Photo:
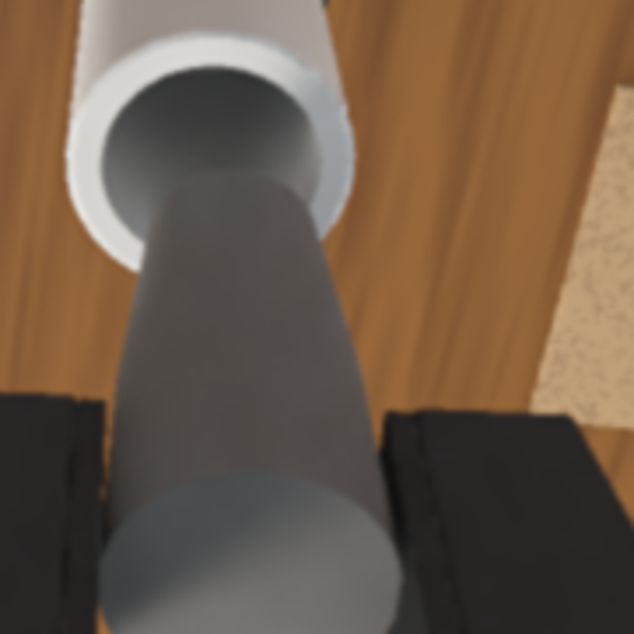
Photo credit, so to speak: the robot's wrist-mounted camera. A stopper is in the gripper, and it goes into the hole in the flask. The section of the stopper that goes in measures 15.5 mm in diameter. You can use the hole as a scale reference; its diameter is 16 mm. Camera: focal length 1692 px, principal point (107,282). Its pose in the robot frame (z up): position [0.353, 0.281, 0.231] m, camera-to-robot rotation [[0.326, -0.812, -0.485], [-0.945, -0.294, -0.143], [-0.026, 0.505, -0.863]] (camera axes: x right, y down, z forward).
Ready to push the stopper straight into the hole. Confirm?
Not yet. Swing the stopper's back end 2.8° closer to the camera, pivoting on its tip. Move the stopper 1.1 mm left and 4.2 mm closer to the camera. Then slide it straight in.
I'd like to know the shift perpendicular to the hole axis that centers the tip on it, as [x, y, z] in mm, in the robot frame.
[3.4, 2.8, 0.0]
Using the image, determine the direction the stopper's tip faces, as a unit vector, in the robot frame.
[0.05, 0.01, -1.00]
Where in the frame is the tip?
(231,245)
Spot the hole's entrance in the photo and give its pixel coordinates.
(210,167)
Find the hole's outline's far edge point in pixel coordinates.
(217,263)
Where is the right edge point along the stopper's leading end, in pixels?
(318,240)
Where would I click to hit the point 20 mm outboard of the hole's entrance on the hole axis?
(219,311)
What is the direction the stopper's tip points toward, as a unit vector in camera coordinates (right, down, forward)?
[0.04, -0.55, 0.84]
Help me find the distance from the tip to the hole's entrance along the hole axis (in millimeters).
4.2 mm
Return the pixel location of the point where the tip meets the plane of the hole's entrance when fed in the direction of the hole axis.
(229,217)
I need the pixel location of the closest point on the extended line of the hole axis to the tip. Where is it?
(212,194)
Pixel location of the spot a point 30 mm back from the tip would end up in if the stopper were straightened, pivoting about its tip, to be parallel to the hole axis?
(251,506)
